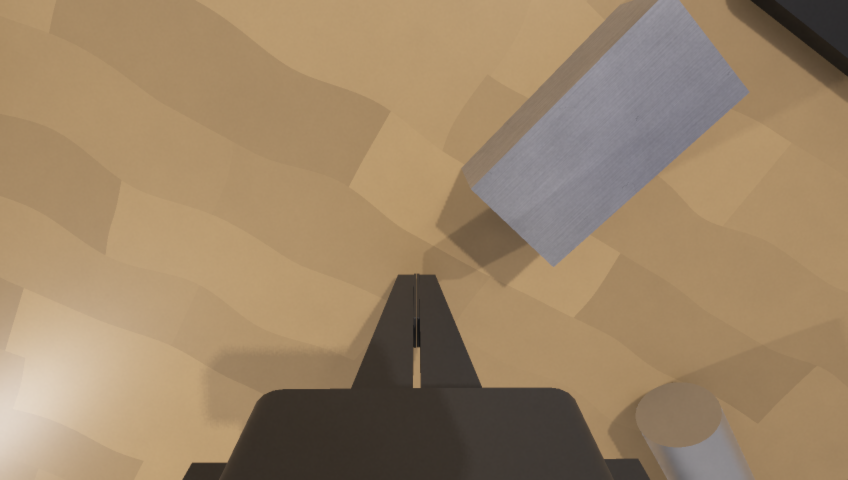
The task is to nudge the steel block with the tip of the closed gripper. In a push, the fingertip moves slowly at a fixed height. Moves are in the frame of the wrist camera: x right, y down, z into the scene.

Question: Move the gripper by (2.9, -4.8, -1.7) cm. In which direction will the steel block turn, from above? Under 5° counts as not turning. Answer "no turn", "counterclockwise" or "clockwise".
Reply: clockwise

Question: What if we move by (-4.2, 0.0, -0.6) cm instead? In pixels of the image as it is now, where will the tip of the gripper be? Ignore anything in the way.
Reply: (301, 288)

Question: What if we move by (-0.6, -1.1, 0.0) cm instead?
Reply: (399, 256)

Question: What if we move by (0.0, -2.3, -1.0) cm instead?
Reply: (416, 224)

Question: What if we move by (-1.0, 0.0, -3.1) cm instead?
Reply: (381, 296)
